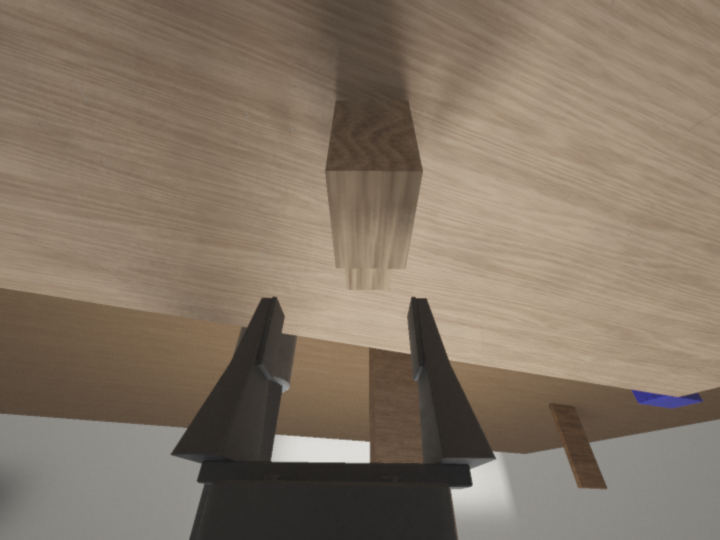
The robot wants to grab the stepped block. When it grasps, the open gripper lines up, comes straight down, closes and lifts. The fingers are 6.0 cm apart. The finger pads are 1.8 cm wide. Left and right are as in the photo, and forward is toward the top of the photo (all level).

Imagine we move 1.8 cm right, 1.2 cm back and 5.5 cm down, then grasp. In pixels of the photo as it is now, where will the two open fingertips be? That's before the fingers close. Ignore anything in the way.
(329, 240) and (427, 239)

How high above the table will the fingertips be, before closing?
2.9 cm

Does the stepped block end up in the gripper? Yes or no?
No

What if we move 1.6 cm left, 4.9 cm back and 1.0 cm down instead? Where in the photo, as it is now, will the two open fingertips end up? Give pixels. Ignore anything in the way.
(273, 334) and (370, 334)

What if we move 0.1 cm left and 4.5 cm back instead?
(294, 346) and (396, 347)
